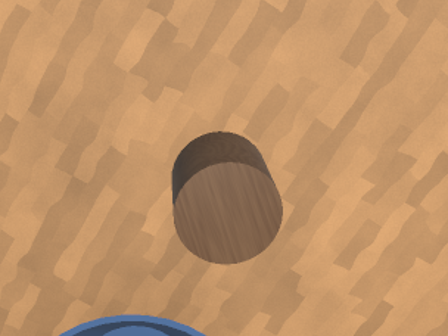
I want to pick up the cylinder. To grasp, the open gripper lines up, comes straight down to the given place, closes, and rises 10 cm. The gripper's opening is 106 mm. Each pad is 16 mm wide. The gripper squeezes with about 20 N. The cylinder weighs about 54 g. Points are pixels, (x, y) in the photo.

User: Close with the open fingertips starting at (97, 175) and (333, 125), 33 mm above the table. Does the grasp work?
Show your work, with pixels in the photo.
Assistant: Way in: clear.
The fingers overlap it by 19 mm from their tips.
They meet a corner or a slope.
That's too steep for friction to hold.
Answer: No.
